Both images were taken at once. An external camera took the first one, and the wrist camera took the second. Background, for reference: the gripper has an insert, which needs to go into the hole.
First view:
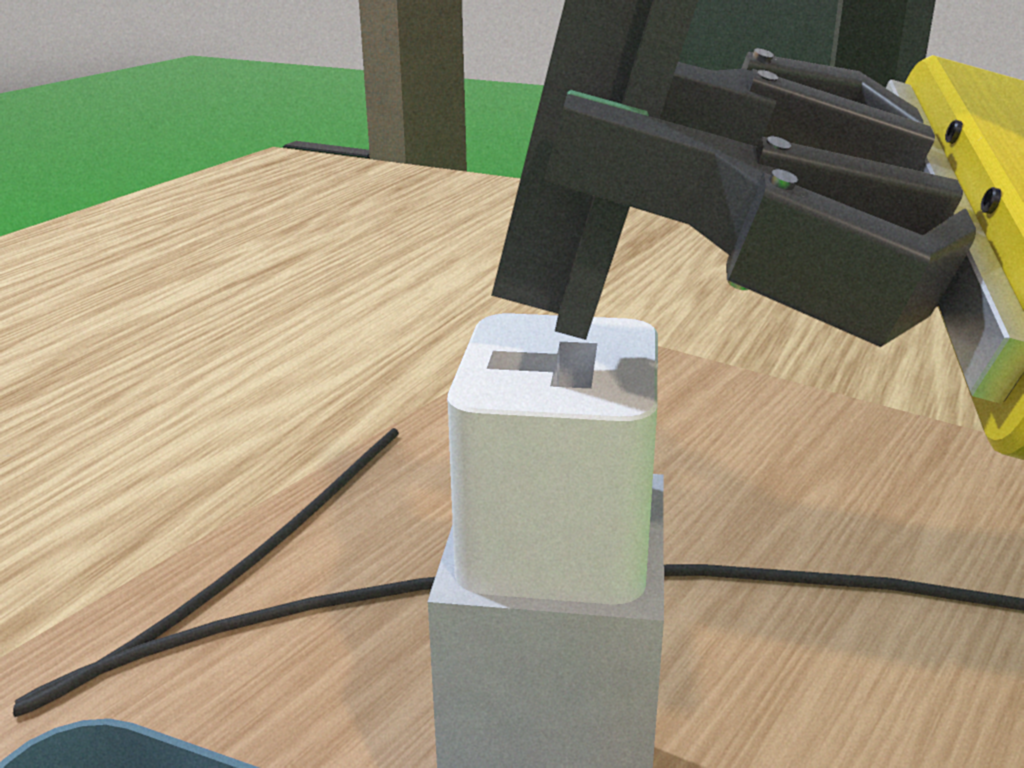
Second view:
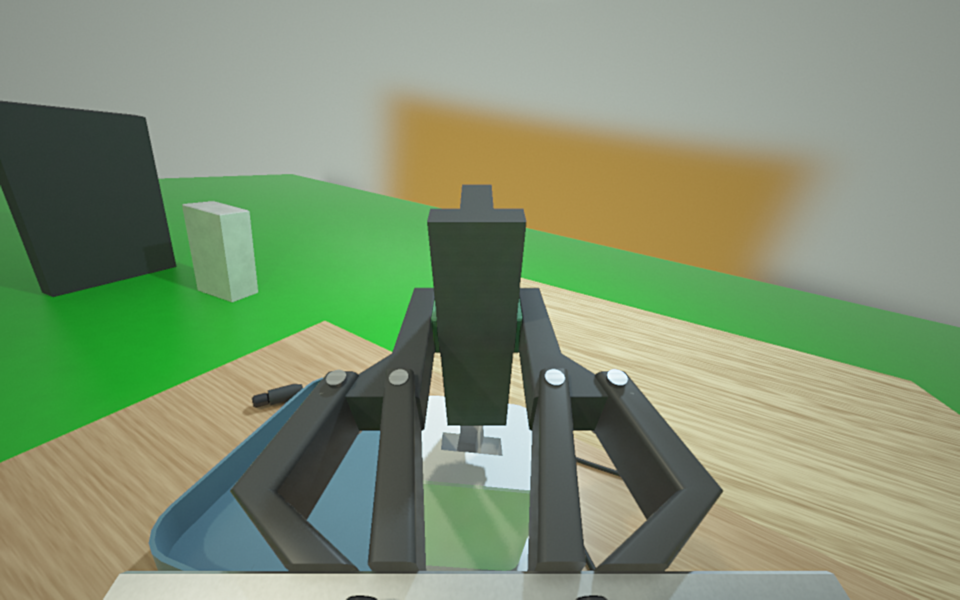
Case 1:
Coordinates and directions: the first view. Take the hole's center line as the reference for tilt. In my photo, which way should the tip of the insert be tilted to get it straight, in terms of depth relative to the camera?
Toward the camera
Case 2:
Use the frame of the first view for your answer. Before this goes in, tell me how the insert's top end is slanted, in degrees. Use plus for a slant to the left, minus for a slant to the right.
-13°
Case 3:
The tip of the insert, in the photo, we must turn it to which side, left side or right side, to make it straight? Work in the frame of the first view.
right
